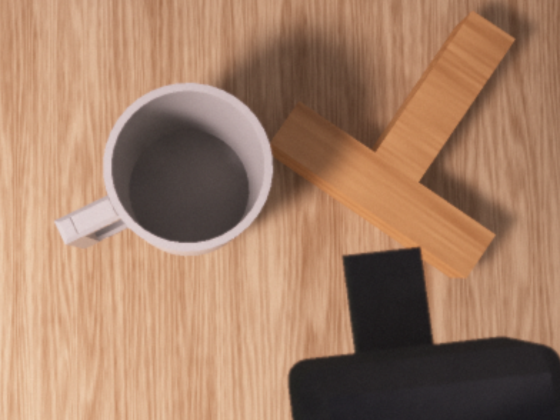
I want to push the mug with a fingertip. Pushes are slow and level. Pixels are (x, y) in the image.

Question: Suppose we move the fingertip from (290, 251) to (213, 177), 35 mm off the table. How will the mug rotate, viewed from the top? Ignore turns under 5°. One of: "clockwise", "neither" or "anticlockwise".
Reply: anticlockwise
